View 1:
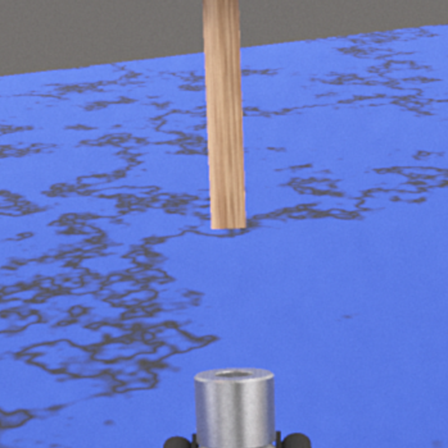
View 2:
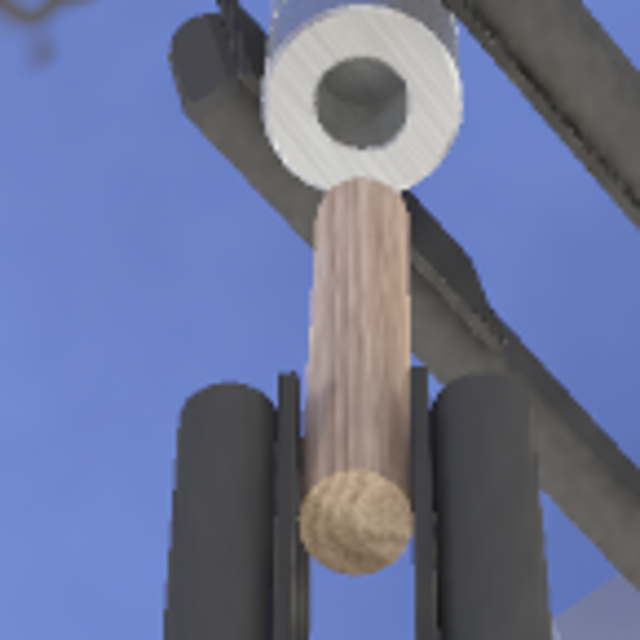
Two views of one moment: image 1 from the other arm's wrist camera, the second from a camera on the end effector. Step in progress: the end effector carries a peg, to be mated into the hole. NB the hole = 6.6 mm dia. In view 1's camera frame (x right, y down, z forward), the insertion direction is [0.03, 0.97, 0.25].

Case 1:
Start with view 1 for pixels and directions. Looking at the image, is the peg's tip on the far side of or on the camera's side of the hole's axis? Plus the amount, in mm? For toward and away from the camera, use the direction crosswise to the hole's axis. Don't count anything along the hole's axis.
camera's side, 0.3 mm
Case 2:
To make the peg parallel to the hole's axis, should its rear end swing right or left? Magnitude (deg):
0°
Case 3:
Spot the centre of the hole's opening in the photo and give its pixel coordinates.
(233, 373)
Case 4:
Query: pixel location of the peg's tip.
(228, 228)
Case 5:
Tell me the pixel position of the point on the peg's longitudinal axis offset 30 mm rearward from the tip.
(221, 35)
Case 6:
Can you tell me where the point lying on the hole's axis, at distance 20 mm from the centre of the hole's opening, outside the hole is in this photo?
(229, 256)
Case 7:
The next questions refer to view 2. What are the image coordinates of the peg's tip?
(362, 221)
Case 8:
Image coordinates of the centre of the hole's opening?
(361, 104)
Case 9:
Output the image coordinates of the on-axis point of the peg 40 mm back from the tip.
(357, 465)
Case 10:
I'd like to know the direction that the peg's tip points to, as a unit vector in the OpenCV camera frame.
[0.01, -0.40, 0.92]
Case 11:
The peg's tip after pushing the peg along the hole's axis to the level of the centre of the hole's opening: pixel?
(364, 107)
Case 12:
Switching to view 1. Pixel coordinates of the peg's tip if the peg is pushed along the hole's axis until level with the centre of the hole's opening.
(233, 374)
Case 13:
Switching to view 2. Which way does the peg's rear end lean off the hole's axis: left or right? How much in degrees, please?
0°
